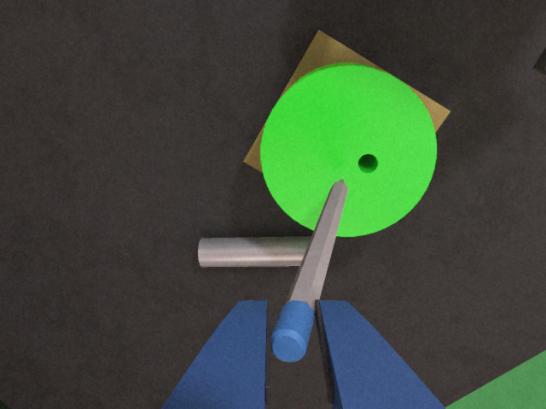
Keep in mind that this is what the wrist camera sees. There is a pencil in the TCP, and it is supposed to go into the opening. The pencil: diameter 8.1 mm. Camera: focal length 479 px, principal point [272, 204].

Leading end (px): [342, 179]
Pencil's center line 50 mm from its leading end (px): [332, 210]
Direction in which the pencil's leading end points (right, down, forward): [0.22, -0.29, 0.93]
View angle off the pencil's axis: 14.9°
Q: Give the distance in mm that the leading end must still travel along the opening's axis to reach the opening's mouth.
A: Unclear when looking along the axis: about 0 to 22 mm. A side view would settle it.
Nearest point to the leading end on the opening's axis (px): [369, 168]
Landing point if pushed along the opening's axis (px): [342, 174]
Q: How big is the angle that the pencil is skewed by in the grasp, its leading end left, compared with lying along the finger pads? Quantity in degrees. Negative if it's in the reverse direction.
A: -12.5
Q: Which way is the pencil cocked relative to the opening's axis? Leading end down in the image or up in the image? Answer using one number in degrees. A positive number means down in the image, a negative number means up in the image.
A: 0.4
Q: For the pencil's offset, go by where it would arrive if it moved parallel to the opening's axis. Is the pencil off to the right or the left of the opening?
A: It's off to the left.
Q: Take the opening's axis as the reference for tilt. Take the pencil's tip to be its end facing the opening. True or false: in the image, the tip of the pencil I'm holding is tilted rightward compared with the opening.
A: True
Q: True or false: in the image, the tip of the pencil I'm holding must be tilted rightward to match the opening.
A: False
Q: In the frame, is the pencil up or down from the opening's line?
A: It's down from the line in the frame.
